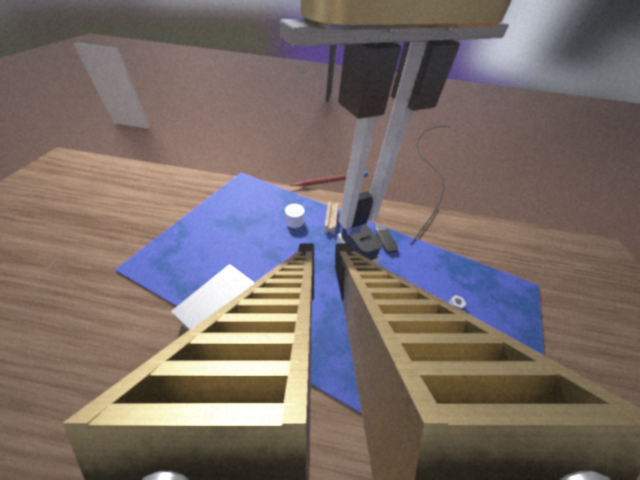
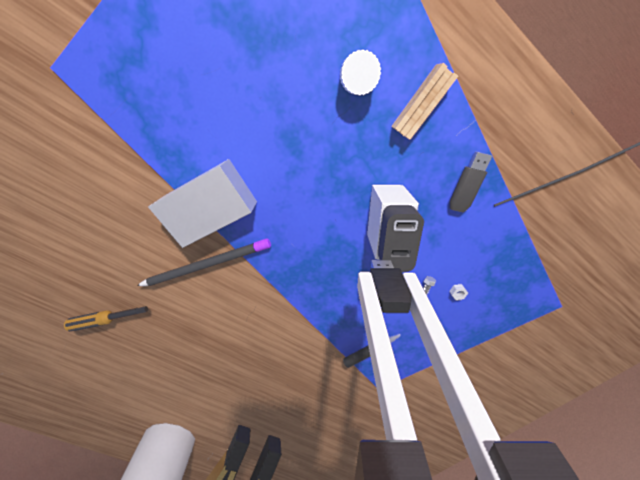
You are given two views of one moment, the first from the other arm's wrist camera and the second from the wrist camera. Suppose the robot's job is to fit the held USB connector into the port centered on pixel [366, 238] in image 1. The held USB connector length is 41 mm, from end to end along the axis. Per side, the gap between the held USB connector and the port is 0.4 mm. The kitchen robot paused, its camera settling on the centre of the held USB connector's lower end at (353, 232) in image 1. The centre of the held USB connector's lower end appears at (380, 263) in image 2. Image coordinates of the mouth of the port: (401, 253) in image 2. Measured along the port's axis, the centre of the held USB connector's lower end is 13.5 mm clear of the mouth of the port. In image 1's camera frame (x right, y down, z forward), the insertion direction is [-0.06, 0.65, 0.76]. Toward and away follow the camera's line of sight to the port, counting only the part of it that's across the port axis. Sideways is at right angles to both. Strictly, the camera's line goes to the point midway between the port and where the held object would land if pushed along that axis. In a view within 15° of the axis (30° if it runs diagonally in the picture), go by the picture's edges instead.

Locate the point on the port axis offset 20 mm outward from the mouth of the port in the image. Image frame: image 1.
(370, 223)

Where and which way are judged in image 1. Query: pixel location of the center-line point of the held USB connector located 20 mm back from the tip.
(357, 216)

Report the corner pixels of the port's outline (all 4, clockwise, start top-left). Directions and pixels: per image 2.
(392, 250), (411, 250), (409, 257), (391, 256)

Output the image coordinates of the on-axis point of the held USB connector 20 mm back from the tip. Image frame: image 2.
(387, 282)

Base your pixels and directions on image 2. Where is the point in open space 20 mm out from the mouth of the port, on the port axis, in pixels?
(409, 270)

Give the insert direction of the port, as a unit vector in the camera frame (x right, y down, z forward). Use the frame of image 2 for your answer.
[0.00, -0.47, 0.89]

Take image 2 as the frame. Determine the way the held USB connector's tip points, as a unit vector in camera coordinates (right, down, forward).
[0.00, -0.47, 0.89]

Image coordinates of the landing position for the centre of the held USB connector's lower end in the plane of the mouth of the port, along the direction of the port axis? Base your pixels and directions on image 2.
(377, 252)

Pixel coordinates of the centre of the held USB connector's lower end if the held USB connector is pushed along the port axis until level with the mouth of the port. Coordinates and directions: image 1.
(351, 242)

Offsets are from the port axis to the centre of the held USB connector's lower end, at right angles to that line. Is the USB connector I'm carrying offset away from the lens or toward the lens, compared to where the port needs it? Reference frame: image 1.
It's offset toward the lens.

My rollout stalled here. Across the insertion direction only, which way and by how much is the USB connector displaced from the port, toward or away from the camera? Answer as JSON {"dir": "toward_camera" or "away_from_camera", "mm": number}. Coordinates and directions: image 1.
{"dir": "toward_camera", "mm": 10.4}

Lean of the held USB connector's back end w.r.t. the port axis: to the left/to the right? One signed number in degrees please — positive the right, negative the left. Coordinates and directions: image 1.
0

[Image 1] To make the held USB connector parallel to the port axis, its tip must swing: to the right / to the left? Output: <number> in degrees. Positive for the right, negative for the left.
0

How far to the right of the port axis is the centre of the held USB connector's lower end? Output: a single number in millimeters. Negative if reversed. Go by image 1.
-12.4
